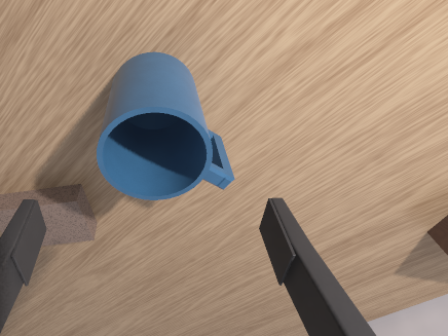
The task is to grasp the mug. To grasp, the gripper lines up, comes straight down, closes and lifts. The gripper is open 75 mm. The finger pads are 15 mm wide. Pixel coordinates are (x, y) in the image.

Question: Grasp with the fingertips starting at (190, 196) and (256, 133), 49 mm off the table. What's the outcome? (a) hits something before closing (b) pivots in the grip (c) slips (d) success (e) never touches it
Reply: d
